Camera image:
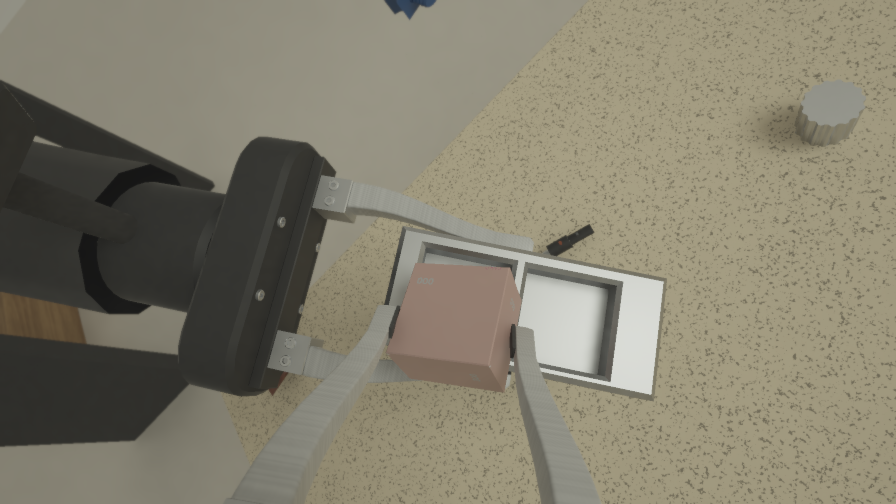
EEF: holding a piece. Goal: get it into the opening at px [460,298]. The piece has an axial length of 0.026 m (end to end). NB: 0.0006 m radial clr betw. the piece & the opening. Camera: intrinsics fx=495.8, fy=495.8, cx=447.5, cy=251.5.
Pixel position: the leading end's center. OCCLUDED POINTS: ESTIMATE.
(466, 339)

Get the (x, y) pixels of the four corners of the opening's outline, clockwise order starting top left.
(425, 246), (513, 263), (497, 353), (405, 334)

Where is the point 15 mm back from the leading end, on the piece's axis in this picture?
(456, 322)

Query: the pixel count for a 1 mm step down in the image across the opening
2.3

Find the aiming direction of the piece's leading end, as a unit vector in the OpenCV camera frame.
[0.29, 0.57, 0.77]

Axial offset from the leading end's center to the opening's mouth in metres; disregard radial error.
Can't tell exactly when looking along the axis: roughly 0.0020 to 0.0240 m. A side view would settle it.

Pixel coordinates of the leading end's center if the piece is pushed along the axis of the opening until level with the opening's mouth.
(465, 341)

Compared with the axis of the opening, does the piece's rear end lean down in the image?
no

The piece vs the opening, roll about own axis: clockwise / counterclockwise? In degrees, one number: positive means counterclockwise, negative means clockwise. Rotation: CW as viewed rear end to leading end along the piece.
0

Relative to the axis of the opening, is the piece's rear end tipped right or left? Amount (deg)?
17° left

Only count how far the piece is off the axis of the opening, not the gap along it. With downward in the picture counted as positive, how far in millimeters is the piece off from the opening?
+18.2 mm

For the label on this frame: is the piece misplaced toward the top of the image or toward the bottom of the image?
Bottom

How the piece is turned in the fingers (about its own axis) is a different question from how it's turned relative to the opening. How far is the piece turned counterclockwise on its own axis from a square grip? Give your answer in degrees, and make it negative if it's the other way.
-6

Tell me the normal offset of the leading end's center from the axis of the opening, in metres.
0.0184
